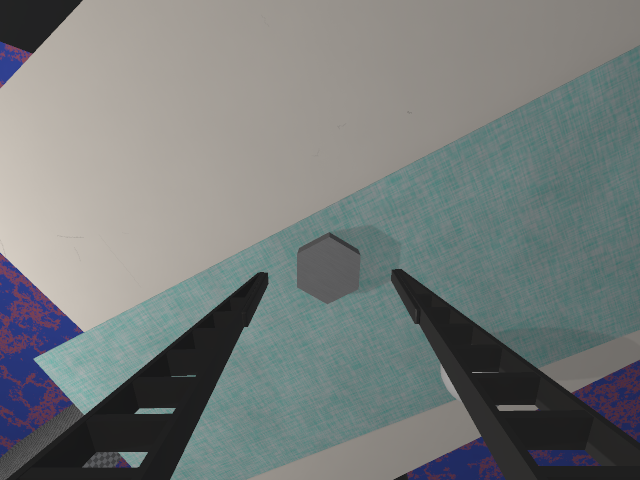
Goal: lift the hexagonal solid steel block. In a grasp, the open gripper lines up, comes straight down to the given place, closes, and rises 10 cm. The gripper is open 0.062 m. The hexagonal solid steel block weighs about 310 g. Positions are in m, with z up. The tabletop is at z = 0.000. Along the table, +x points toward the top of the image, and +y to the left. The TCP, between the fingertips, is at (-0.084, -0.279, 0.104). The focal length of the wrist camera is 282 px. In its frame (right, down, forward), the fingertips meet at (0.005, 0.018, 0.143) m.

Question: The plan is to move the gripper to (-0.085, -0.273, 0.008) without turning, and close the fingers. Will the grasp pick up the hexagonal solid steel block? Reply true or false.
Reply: false
